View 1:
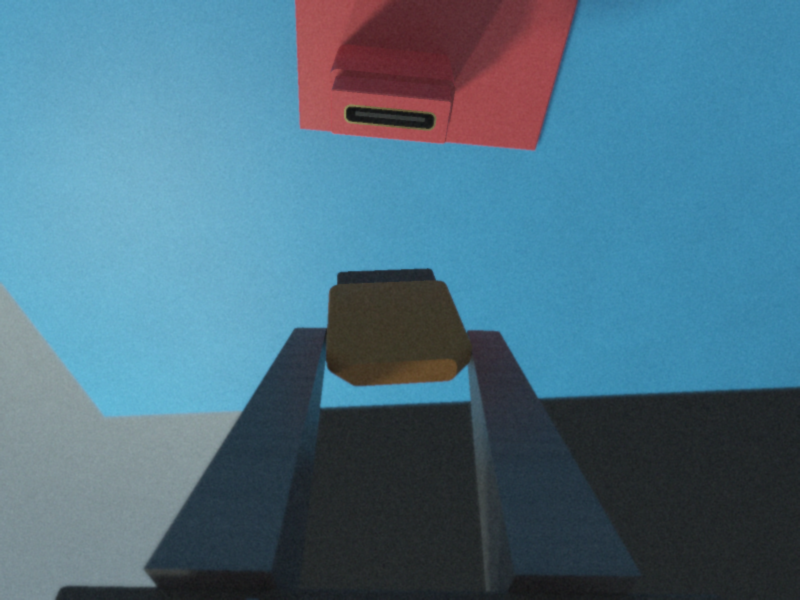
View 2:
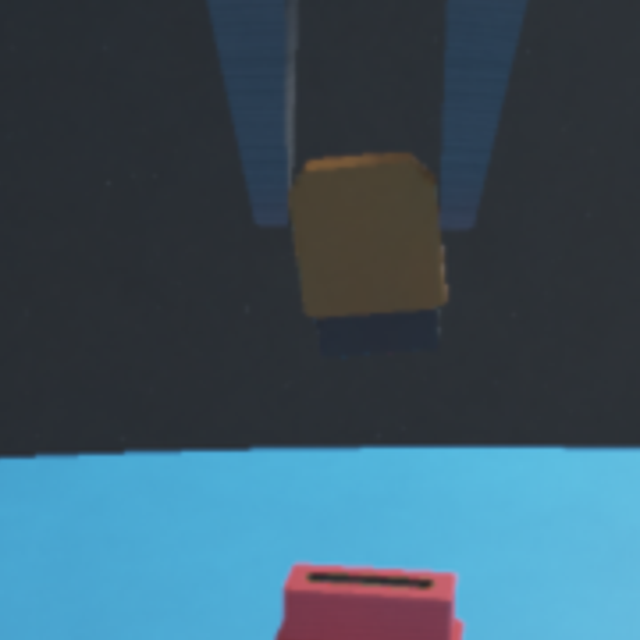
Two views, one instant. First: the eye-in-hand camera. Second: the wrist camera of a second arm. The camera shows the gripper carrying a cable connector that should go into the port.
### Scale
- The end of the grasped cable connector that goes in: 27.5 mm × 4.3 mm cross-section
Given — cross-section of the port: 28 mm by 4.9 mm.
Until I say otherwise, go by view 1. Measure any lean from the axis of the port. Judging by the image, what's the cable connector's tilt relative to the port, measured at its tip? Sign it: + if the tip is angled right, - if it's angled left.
-5°
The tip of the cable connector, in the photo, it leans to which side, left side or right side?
left
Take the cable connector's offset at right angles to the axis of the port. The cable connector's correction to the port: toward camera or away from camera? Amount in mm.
Toward camera, 27.9 mm.
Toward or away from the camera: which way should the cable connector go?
Toward the camera
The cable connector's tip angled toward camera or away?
away
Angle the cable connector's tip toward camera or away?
toward
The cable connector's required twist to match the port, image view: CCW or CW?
CW
